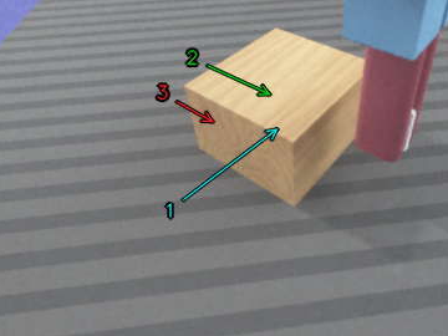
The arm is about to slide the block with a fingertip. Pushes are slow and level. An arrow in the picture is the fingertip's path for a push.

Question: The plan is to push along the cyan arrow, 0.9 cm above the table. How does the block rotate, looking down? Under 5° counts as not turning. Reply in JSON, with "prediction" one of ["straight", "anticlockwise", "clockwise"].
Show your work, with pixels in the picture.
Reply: The push goes from [183, 200] to [276, 129].
In the picture, it goes mostly right.
The center of mass is at [284, 107]. Projected to the push's height, it's at [284, 123].
The push's line passes through the center of mass.
Pushing right, through the center of mass, slides it with almost no turn.
Answer: {"prediction": "straight"}
